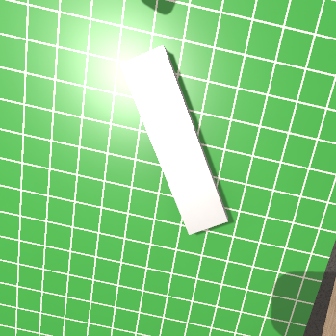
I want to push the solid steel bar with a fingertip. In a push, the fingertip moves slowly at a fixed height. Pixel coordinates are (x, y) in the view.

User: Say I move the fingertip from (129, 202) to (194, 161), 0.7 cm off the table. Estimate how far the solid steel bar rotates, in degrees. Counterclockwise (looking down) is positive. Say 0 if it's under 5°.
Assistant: 26
